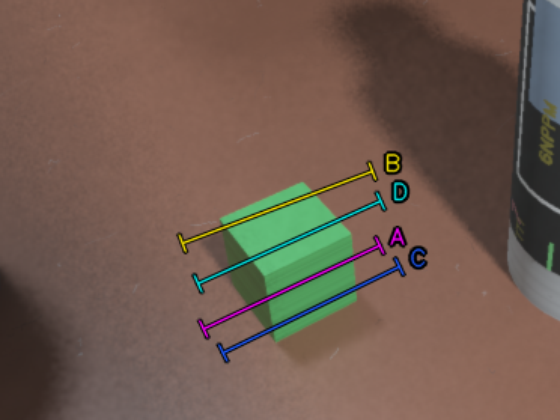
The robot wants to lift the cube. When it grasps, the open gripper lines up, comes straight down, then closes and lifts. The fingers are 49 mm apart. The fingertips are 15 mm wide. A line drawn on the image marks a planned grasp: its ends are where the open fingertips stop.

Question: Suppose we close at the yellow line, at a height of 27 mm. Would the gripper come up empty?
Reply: Yes.
